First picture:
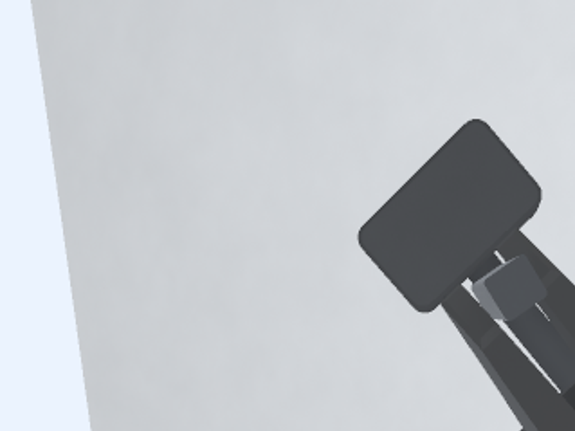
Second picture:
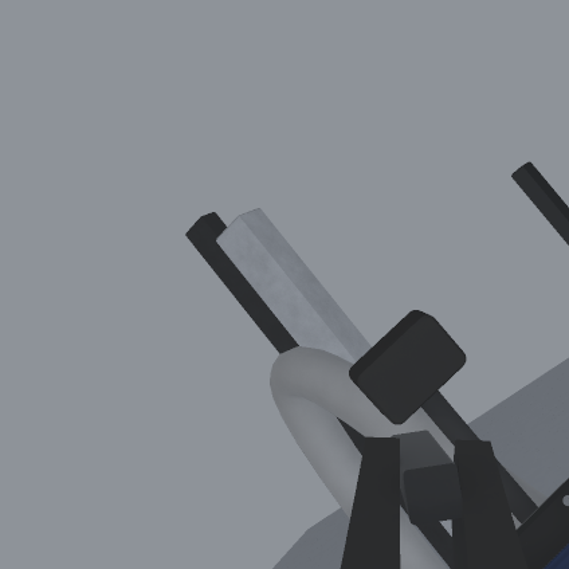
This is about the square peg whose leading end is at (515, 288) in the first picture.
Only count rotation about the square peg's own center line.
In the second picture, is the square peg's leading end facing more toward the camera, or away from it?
Away
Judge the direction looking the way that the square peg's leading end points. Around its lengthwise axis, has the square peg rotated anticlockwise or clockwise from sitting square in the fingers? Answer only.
Anticlockwise
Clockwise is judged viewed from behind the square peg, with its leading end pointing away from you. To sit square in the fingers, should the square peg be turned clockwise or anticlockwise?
Clockwise
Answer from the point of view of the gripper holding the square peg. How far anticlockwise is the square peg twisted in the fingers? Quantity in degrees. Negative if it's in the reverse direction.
10
